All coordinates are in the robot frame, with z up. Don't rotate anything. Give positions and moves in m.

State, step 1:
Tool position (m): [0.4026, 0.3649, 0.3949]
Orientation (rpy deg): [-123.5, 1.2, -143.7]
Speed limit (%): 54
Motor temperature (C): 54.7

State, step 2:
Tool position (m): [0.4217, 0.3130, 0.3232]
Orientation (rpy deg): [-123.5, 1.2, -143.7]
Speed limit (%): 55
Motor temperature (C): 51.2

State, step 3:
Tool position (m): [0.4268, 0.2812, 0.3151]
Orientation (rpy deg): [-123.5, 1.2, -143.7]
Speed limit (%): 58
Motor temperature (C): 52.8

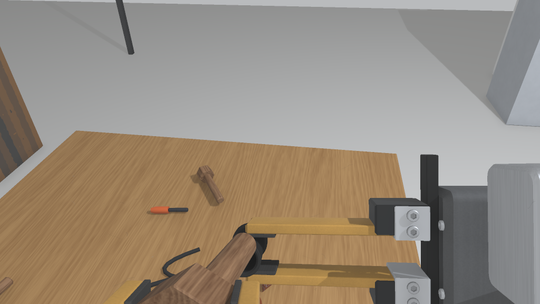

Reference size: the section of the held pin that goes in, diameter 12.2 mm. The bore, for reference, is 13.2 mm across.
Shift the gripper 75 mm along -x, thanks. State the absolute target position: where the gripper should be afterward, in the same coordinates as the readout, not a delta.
[0.3518, 0.2812, 0.3151]
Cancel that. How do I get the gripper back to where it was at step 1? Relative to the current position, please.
[-0.0242, 0.0837, 0.0798]
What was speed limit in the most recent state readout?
58%
